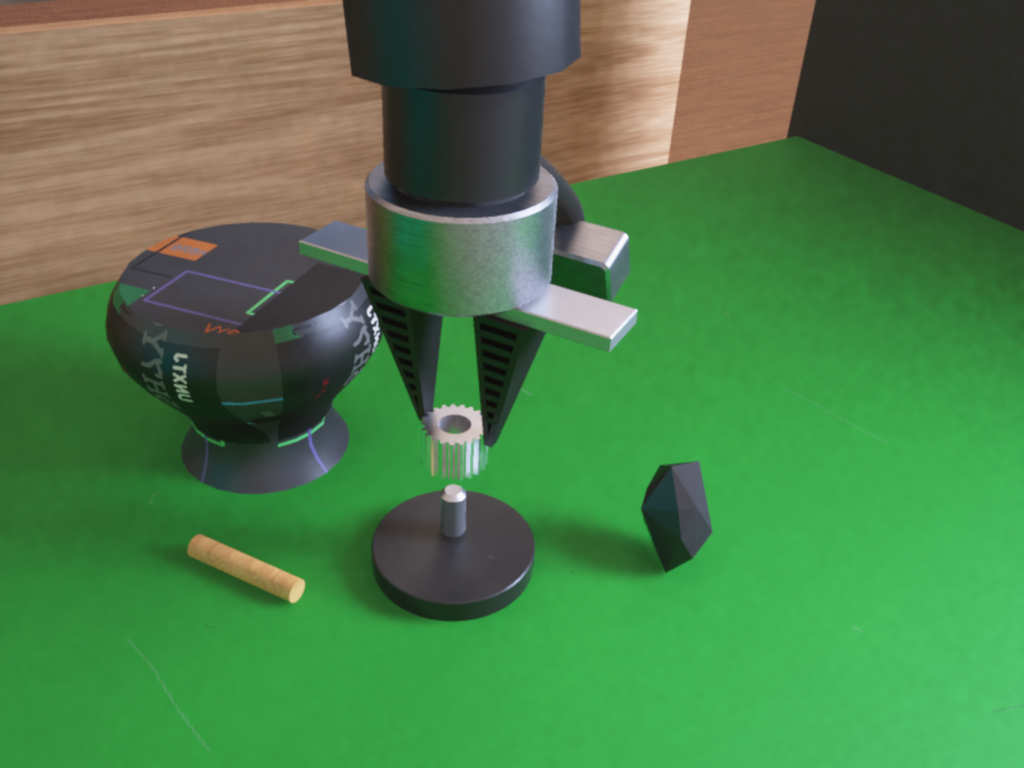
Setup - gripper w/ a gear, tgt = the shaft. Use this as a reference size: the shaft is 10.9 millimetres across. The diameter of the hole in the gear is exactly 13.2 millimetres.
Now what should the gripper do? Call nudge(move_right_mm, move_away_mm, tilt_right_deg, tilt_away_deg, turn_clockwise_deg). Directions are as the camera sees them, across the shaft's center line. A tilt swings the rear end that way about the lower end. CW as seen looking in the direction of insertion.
nudge(-0.3, 0.2, 0, 0, 0)
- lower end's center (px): (454, 459)
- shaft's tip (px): (453, 490)
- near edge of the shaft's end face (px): (453, 495)
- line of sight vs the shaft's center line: 50°
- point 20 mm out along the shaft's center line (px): (453, 452)
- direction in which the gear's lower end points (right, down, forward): [-0.05, 0.82, 0.56]
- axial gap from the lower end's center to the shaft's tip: 16 mm
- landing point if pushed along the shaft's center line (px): (453, 490)
